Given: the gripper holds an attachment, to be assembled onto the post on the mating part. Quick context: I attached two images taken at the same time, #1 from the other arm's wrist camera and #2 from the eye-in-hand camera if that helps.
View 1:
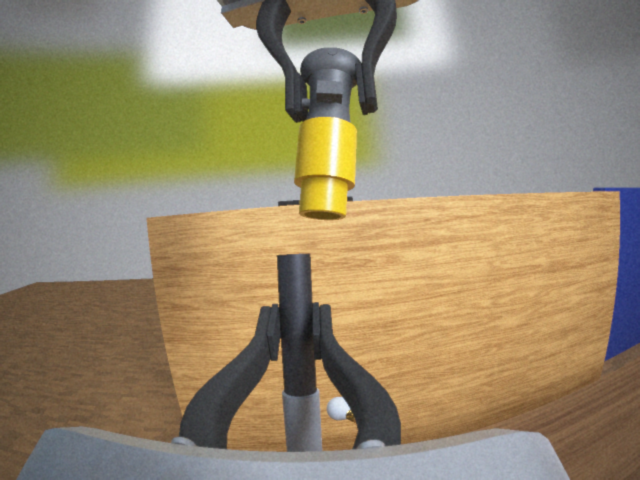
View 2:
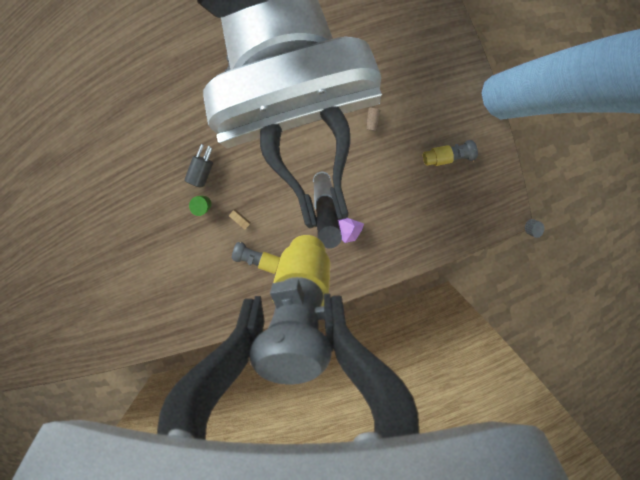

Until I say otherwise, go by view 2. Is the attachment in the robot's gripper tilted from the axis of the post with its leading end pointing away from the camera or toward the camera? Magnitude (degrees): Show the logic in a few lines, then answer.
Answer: If it were straight, the attachment would be seen about 26° from end-on
It's seen about 32° from end-on
Its rear end leans 32 - 26 = 6° away from the camera, so its leading end points toward the camera
Answer: Toward, 6 degrees

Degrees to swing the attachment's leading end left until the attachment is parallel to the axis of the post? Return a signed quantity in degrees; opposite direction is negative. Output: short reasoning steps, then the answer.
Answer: Leading end at (307, 250)
50 mm back along its center line: (295, 323)
If it were straight, that would be at (306, 313)
The difference has a component of 12.9 px left
At about 2.83 px/mm, that's 12.9 / 2.83 = 4.6 mm
Its rear end leans asin(4.6 / 50) = 5° that way, so its leading end points right
Answer: 5
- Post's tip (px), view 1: (293, 254)
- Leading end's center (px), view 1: (322, 215)
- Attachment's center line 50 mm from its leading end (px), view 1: (329, 97)
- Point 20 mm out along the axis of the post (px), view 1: (291, 201)
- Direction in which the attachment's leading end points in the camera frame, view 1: [-0.07, 0.99, -0.16]
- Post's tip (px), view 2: (329, 237)
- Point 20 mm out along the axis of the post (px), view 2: (332, 255)
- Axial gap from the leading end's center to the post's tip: 13.6 mm
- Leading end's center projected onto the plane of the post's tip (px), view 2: (307, 238)
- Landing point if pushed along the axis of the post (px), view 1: (323, 252)
